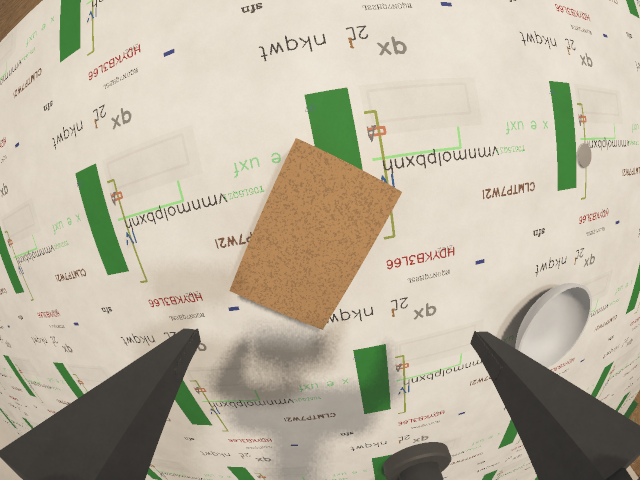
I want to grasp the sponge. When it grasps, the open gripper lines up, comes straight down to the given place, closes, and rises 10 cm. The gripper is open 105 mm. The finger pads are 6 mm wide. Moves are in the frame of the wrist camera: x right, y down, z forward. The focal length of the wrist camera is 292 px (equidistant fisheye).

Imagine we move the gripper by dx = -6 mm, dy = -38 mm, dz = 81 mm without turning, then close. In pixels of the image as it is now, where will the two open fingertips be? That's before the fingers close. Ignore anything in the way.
(239, 236) and (404, 241)

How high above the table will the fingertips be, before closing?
17 mm

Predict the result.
It's held firmly, and lifts cleanly.

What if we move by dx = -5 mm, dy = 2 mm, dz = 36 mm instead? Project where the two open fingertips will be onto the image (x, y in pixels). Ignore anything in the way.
(218, 316) and (429, 320)

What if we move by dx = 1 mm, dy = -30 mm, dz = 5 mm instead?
(203, 254) and (472, 261)
